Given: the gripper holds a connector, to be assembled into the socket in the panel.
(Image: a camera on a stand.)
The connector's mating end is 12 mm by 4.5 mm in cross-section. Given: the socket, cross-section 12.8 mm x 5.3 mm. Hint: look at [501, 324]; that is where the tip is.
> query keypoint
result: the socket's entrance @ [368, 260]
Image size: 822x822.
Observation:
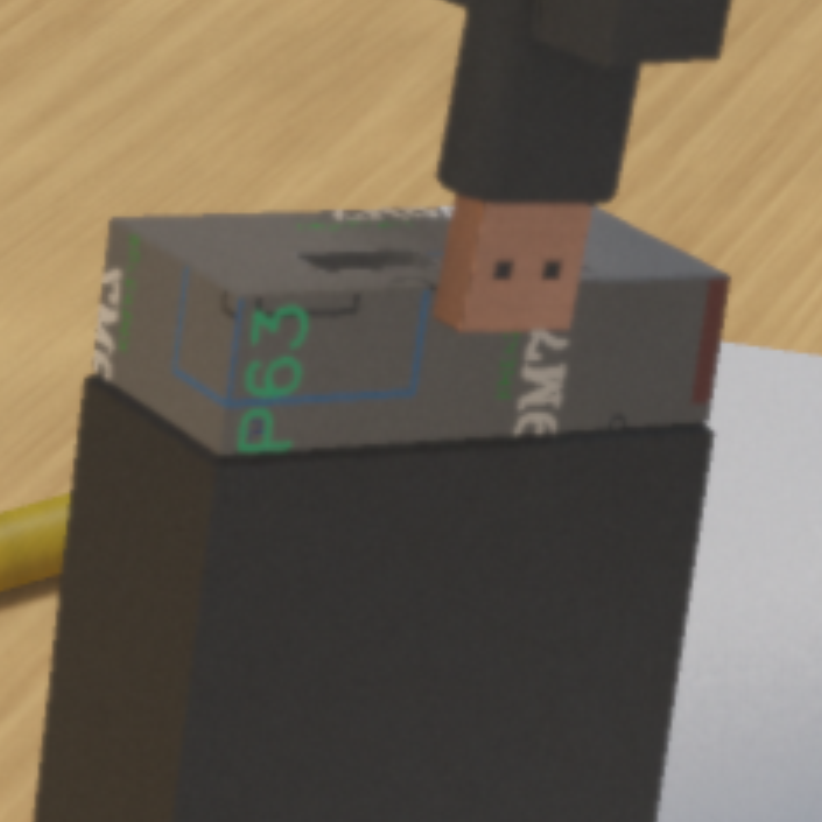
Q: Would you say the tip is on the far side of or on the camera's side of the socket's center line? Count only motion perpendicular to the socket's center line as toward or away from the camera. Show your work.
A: Tip at [501, 324], socket at [368, 260]
Gap along the axis ≈ 0.5 mm
Pushed straight in, it lands at [500, 329]
Its miss has a component of 51.7 px towards the camera
Scale that way ≈ 3.01 px/mm
Offset = 51.7 / 3.01 = 17.2 mm
Final answer: Camera's side

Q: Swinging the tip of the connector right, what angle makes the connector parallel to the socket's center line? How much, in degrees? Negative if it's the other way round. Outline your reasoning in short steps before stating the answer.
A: Tip at [501, 324]
20 mm back along its center line: [542, 104]
If it were straight, that would be at [531, 103]
The difference has a component of 11.1 px right
At about 11.6 px/mm, that's 11.1 / 11.6 = 1.0 mm
Its tail end leans asin(1.0 / 20) = 3° that way, so its tip points left
Final answer: 3
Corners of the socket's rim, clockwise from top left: [292, 254], [413, 250], [443, 266], [321, 271]
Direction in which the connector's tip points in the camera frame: [-0.20, 0.96, 0.20]
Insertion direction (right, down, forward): [-0.15, 0.96, 0.22]
